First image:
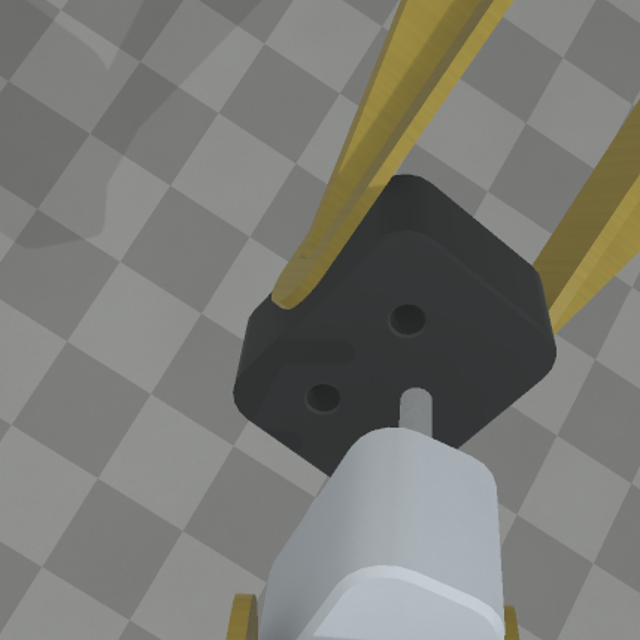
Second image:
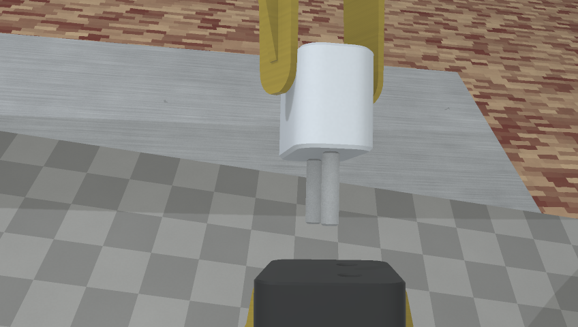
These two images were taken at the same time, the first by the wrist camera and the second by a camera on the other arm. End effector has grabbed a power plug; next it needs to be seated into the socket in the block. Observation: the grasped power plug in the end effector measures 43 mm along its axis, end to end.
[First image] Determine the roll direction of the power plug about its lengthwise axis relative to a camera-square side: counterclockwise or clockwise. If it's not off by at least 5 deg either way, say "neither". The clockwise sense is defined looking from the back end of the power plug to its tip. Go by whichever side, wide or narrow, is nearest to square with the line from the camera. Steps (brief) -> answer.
Across its tip, its midline runs from (371, 438) to (397, 450)
Square to the camera, that would run from (369, 443) to (398, 445)
So it's rolled about 25° clockwise
Final answer: Clockwise
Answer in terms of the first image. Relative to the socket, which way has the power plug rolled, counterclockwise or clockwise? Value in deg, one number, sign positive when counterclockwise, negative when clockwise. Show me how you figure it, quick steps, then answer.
Across its tip, its midline runs from (371, 438) to (397, 450)
Matched to the socket, that would run from (373, 436) to (395, 452)
So it's rolled about 14° counterclockwise
Final answer: 14
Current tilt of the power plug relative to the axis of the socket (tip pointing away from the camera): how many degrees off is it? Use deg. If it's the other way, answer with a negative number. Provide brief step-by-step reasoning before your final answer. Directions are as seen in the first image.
If it were straight, the power plug would be seen about 38° from end-on
It's seen about 39° from end-on
Its back end leans 39 - 38 = 1° farther from the camera, so its tip points closer to the camera
Final answer: -1
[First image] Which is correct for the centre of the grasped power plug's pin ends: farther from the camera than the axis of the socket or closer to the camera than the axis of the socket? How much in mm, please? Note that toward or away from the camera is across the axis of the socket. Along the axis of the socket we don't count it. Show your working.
The first image: tip at (384, 444), socket at (364, 361)
The second image: tip at (320, 224), socket at (348, 269)
Let g be the gap along the axis, d the offset away from the first image's camera, and s the offset to the right in the first image
s ≈ 3.3 mm
In the first image it looks 11.8 mm out along the axis: 0.56 g + 0.83 d - 0.01 s = 11.8
In the second image it looks 11.3 mm out along the axis: 0.99 g + 0.1 d - 0.09 s = 11.3
Solving: g = 11.0 mm, d = 6.8 mm
Final answer: Farther, 6.8 mm
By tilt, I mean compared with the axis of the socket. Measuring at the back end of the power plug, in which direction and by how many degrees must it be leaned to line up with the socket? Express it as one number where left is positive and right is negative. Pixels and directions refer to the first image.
-2°
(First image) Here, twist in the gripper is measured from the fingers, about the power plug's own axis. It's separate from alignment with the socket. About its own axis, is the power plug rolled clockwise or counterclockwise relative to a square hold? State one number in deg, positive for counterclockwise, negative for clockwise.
-27
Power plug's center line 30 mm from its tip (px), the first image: (373, 598)
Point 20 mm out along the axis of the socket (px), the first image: (360, 444)
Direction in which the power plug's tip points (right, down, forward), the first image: [0.13, -0.54, 0.83]
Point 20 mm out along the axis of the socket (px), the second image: (347, 190)
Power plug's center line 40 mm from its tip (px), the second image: (323, 75)
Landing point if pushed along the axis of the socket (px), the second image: (320, 267)
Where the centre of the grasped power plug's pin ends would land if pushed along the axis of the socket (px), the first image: (385, 399)
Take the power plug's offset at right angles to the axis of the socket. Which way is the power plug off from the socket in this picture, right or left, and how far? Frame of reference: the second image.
Left, 7.0 mm
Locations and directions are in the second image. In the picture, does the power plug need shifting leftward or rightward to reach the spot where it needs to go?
It needs shifting rightward.
